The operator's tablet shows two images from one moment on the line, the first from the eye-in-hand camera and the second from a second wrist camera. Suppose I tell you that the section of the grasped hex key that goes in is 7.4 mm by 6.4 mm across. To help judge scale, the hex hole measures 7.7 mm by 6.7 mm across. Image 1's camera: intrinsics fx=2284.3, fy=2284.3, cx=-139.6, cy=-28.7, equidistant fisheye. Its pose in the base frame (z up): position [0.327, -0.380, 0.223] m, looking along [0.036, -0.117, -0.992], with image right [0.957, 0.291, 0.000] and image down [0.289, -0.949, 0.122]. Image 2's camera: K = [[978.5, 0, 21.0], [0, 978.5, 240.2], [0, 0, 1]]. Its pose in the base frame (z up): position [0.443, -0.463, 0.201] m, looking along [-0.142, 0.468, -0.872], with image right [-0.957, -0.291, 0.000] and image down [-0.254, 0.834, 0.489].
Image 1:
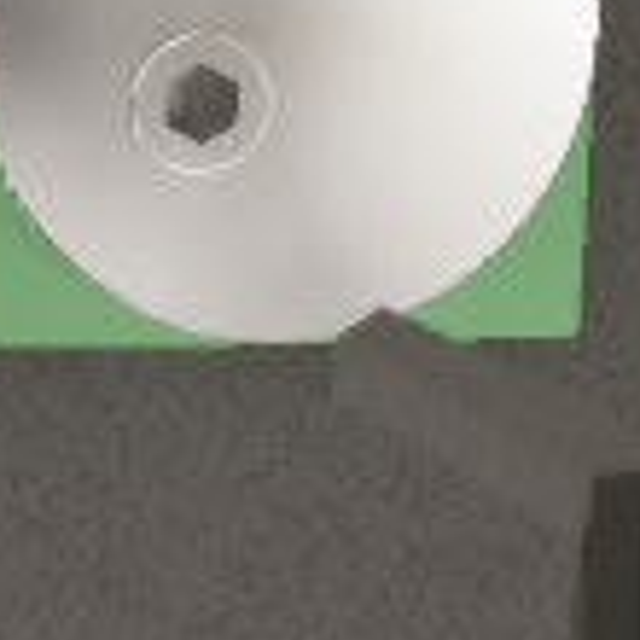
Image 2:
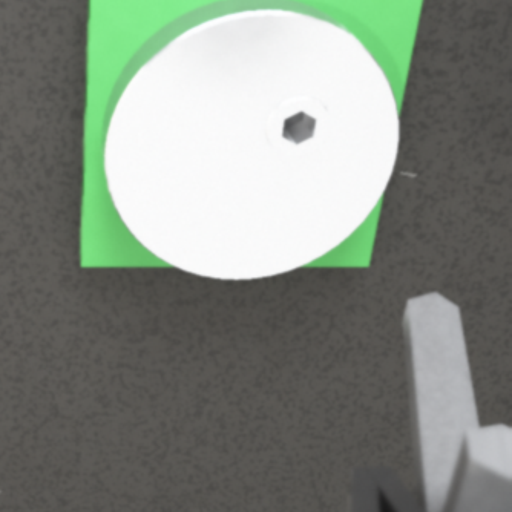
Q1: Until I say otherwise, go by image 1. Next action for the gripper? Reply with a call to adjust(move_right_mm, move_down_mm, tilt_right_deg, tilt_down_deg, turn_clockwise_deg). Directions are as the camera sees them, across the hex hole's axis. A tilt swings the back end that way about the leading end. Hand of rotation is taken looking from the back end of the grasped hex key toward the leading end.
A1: adjust(-0.5, -3.0, -16, 1, 0)
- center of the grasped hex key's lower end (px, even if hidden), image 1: (375, 360)
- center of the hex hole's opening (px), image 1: (201, 104)
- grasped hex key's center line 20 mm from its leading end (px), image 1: (551, 453)
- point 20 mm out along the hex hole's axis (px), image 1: (236, 147)
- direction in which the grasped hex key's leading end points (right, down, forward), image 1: [-0.28, -0.11, 0.95]
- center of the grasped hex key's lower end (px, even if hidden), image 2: (429, 313)
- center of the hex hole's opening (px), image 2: (299, 128)
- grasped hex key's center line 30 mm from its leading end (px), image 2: (448, 461)
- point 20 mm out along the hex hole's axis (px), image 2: (326, 170)
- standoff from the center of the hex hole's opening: 71.7 mm
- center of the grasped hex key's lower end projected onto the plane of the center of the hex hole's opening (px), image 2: (298, 113)
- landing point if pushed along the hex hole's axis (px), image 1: (205, 136)
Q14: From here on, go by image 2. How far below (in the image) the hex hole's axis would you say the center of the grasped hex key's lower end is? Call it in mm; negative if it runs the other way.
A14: -3.0
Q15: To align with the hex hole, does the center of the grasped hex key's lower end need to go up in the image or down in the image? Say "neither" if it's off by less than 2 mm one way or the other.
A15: down
